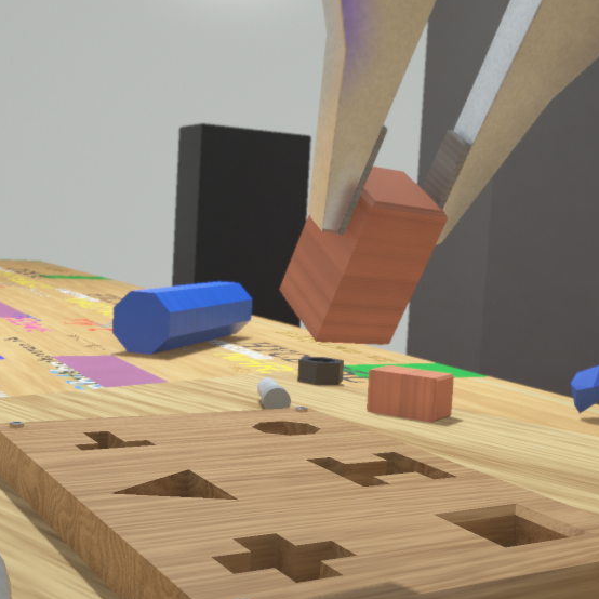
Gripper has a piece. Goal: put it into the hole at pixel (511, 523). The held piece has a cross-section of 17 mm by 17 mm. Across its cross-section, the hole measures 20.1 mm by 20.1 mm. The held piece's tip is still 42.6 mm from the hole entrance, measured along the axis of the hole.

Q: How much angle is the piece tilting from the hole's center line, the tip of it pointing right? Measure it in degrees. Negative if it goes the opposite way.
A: -20

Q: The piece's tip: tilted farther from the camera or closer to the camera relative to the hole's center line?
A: farther

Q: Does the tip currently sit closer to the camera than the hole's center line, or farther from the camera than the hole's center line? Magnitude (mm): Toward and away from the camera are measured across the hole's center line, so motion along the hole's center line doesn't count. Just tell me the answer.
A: 18.4 mm closer

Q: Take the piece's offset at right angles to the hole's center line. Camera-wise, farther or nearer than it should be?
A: Nearer
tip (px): (332, 320)
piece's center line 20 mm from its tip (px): (370, 232)
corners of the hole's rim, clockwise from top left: (445, 515), (515, 506), (579, 532), (506, 543)
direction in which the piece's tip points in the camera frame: [-0.36, 0.82, 0.43]
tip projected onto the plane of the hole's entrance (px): (319, 534)
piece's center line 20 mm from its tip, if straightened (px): (338, 217)
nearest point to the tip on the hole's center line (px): (526, 325)
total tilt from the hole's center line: 29°
